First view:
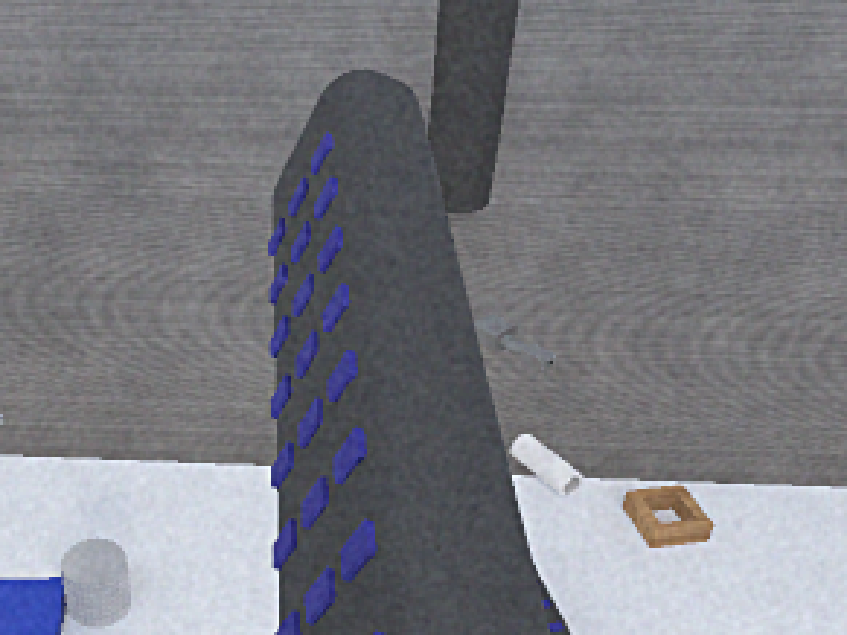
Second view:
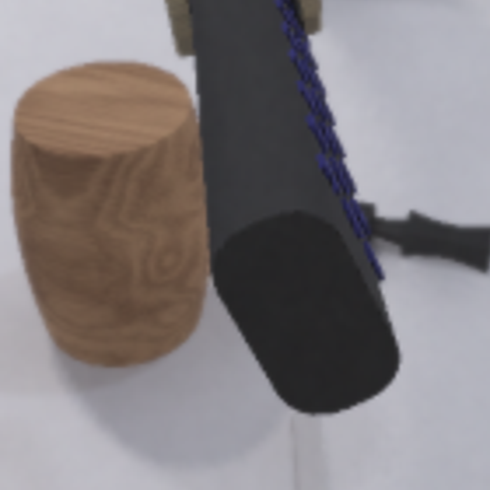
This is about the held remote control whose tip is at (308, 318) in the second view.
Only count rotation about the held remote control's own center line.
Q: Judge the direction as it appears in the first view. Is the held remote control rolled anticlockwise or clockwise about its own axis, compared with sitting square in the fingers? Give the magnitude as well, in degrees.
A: 17° clockwise

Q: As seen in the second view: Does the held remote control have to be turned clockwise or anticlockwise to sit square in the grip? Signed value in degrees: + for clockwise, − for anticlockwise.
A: 17

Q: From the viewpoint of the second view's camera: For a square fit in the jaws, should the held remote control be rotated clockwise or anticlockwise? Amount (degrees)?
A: 17° clockwise

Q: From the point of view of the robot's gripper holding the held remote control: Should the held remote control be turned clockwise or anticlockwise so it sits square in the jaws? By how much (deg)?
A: 17° anticlockwise

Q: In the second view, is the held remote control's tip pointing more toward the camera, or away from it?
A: toward
